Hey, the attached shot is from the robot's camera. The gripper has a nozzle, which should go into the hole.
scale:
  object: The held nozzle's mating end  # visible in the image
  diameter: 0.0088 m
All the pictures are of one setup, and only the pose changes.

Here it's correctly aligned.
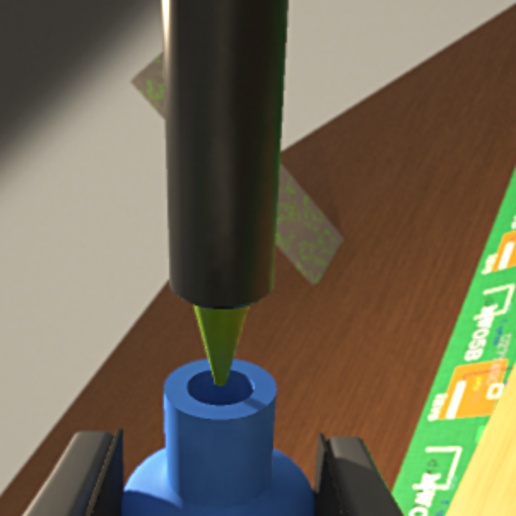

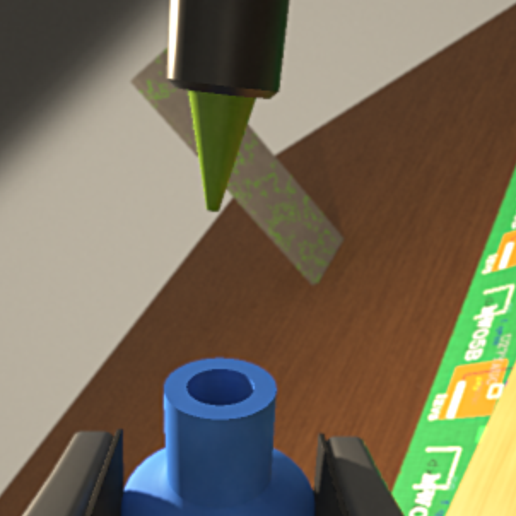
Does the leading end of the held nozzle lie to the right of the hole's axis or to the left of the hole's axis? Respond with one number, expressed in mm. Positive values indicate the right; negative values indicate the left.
-1.3

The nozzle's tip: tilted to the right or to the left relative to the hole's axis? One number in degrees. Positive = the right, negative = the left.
-4

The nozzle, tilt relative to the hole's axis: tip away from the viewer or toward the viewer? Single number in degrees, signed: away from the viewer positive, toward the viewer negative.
-4

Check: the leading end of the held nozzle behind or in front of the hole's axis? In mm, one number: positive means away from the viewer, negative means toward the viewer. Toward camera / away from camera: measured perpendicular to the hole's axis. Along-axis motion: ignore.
3.7
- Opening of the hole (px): (220, 386)

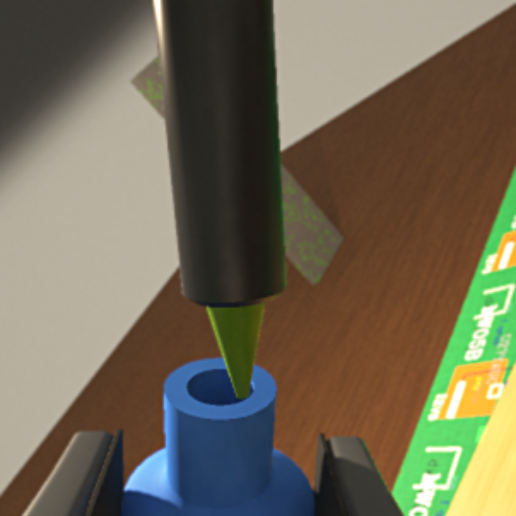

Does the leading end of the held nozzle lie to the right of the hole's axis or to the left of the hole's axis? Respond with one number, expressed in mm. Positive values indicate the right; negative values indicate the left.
3.3

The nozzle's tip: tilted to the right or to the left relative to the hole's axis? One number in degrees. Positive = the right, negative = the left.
5

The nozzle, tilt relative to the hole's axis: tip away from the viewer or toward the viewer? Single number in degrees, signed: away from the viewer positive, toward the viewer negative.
-9

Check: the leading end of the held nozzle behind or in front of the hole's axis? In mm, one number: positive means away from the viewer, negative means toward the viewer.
-3.7
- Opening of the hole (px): (220, 386)

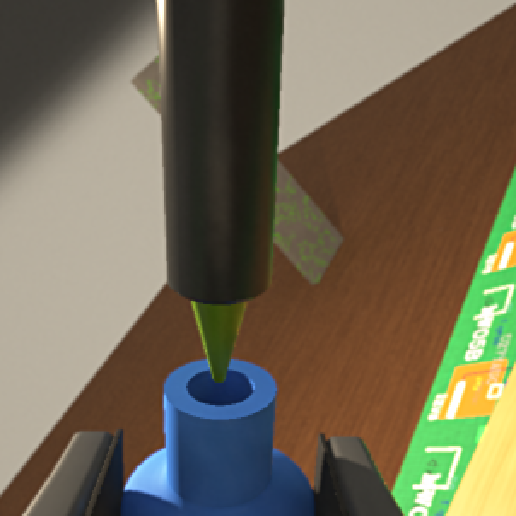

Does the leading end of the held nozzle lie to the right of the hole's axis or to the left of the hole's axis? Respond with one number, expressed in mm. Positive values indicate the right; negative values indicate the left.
-0.2

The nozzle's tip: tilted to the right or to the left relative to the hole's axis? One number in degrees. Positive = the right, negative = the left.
0

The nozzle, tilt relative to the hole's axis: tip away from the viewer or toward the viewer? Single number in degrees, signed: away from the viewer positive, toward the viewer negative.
0

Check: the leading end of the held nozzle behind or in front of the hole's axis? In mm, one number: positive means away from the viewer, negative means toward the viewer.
-0.4
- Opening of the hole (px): (220, 386)

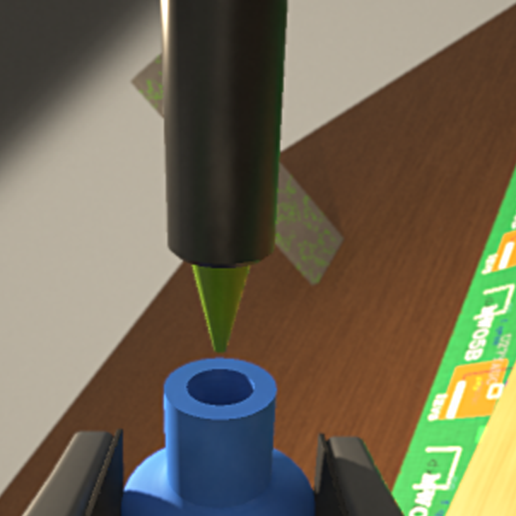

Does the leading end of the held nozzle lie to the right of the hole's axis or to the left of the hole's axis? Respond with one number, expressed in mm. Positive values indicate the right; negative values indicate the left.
-0.1

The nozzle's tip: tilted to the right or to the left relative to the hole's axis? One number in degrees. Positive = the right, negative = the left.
0

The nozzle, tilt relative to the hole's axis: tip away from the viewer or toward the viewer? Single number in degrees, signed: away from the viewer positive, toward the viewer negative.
0

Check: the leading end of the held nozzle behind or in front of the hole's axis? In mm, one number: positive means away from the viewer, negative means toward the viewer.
-0.2
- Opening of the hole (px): (220, 386)

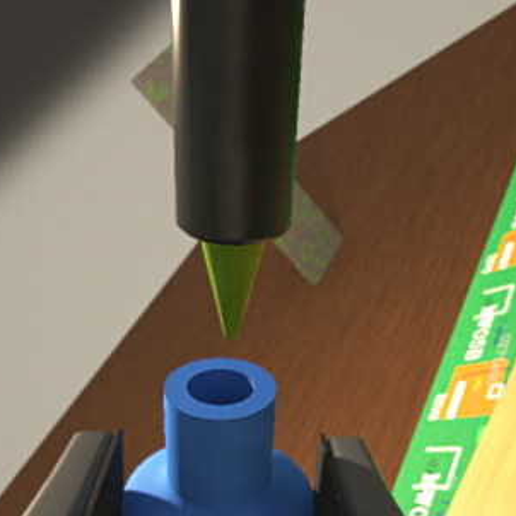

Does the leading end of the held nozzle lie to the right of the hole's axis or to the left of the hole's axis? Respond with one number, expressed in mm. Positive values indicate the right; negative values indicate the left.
1.4

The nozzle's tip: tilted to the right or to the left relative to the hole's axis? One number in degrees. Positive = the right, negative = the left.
0

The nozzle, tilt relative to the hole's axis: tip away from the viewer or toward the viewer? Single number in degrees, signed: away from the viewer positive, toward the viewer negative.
0

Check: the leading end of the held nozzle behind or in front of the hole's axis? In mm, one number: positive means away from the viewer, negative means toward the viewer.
-4.4
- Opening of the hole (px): (220, 386)

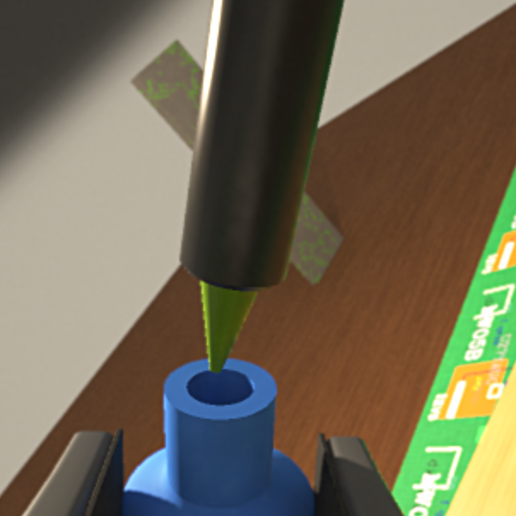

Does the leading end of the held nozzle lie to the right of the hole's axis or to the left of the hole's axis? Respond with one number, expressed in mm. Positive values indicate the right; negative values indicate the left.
-0.7

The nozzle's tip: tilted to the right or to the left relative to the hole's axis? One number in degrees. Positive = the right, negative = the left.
-8

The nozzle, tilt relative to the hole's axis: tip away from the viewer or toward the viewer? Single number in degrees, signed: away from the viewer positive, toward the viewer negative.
-1

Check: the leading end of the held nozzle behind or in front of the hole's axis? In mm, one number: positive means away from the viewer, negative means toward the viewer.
-2.6
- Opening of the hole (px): (220, 386)

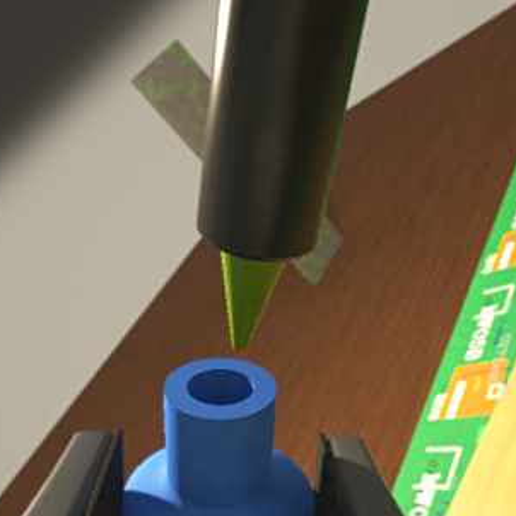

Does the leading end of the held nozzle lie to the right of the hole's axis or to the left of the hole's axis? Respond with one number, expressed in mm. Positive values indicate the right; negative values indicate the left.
2.5

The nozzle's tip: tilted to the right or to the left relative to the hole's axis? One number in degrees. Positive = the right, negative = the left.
-6

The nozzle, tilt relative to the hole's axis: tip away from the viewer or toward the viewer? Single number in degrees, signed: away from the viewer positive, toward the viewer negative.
4

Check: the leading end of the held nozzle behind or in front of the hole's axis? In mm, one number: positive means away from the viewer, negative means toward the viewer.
-8.8
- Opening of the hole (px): (220, 386)
